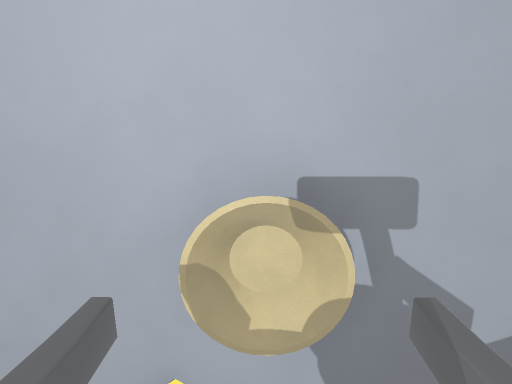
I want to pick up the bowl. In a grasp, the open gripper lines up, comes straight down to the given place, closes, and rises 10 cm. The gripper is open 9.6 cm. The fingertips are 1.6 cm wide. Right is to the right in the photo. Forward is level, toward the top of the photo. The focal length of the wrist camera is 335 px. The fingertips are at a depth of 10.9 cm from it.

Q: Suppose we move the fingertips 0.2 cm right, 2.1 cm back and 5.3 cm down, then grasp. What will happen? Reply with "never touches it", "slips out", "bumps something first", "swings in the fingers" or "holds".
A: never touches it

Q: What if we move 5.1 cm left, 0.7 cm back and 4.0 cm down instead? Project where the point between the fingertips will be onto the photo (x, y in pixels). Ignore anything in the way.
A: [147, 276]

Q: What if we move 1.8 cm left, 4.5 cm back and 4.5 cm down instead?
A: [224, 341]
